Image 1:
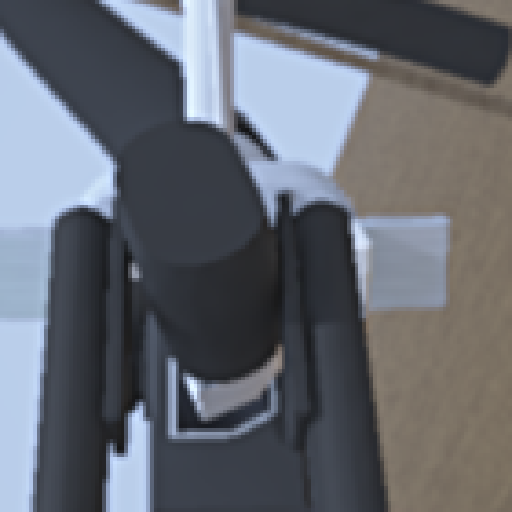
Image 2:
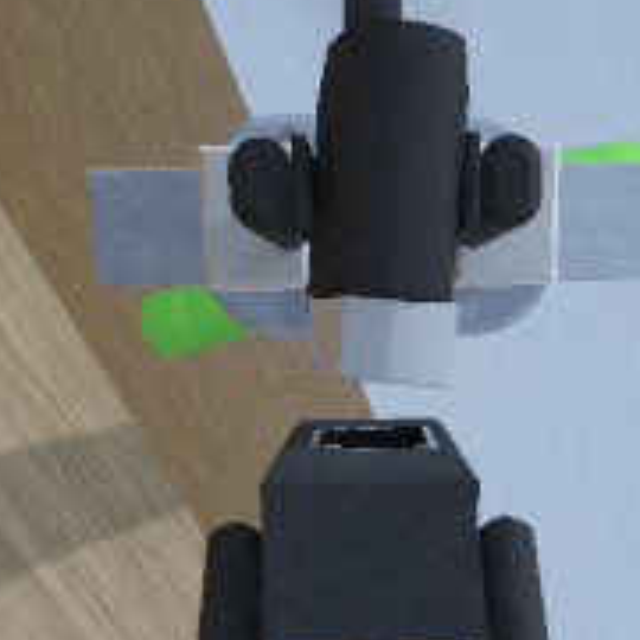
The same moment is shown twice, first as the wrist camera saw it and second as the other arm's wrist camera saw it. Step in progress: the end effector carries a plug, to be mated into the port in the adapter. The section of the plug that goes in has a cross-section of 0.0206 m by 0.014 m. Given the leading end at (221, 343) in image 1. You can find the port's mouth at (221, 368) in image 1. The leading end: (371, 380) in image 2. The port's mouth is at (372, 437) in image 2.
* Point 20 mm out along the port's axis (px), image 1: (221, 302)
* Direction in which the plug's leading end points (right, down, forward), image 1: [0.09, 0.51, 0.85]
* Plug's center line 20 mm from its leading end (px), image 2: (382, 225)
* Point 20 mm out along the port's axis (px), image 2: (369, 285)
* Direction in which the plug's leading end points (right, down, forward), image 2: [-0.08, 0.98, 0.20]
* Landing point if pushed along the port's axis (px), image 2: (372, 437)
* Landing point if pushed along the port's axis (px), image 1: (221, 367)
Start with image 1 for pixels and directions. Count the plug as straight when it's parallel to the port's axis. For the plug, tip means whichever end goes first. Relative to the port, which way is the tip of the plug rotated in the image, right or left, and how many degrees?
Right, 5.4 degrees
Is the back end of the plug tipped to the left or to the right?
left
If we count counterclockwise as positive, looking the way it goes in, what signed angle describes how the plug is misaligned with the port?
20.4°
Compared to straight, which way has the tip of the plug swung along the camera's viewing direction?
Away from the camera
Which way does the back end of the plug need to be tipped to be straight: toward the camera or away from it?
The back end needs to be tipped away from the camera.
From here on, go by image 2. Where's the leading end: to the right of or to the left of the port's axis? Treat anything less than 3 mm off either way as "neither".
neither
